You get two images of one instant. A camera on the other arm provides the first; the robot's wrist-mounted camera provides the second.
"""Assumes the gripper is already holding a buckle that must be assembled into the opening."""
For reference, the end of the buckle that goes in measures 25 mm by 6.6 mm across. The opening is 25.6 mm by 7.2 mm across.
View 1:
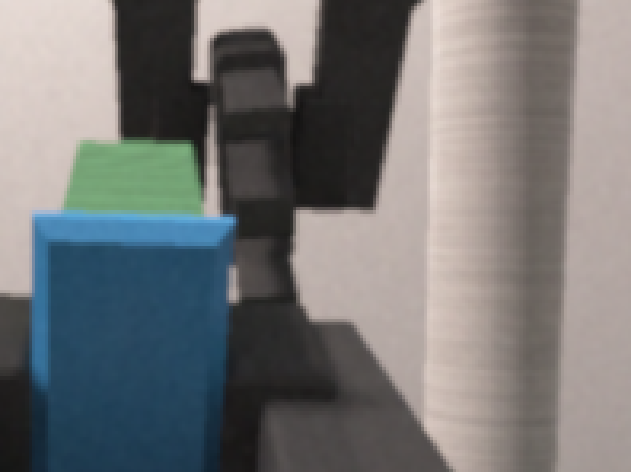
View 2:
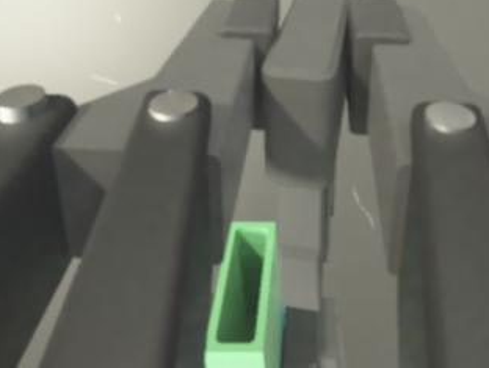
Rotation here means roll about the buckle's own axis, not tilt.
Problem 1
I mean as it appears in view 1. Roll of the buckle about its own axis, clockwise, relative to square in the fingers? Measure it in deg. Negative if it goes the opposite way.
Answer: -7.2
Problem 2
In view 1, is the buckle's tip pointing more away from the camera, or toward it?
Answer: Toward
